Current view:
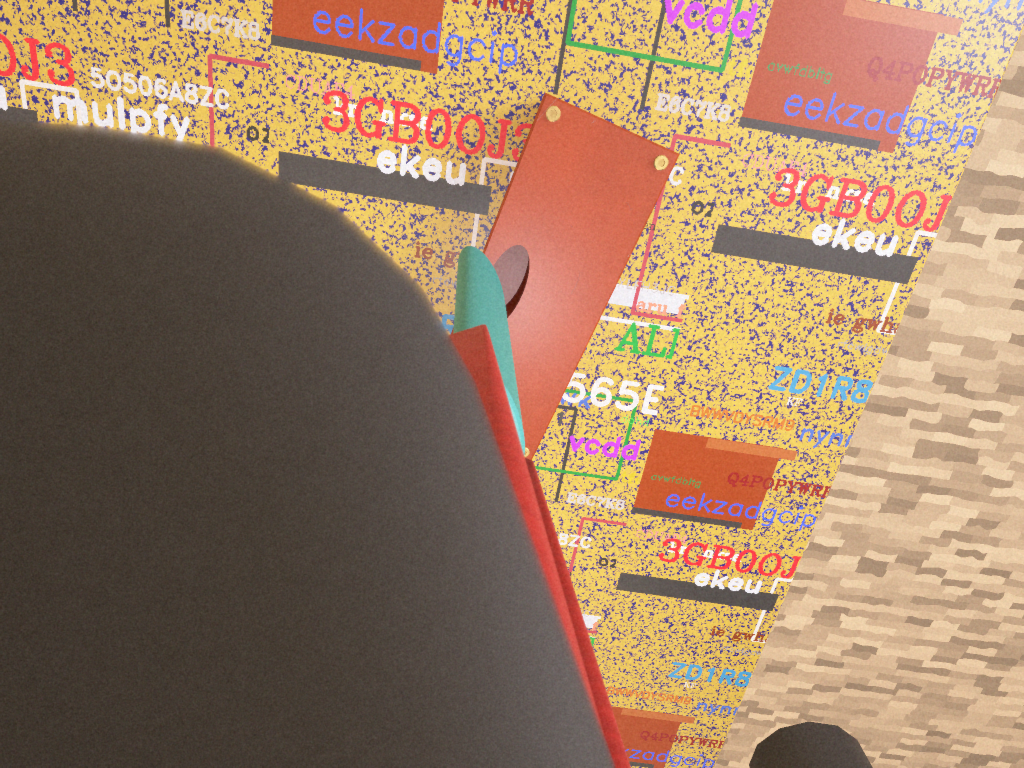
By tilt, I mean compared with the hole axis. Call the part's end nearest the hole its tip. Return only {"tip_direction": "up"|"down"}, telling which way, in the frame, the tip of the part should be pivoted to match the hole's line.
{"tip_direction": "down"}

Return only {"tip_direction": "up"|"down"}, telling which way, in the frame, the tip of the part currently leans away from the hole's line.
{"tip_direction": "up"}

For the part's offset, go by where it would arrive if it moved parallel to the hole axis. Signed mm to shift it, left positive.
-9 mm

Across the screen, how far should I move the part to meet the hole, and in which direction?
9 mm to the right

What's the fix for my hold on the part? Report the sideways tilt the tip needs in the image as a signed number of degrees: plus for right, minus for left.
4°

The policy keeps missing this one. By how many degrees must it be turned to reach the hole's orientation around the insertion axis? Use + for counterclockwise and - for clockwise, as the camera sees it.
-40°

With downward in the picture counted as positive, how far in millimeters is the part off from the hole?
-1 mm
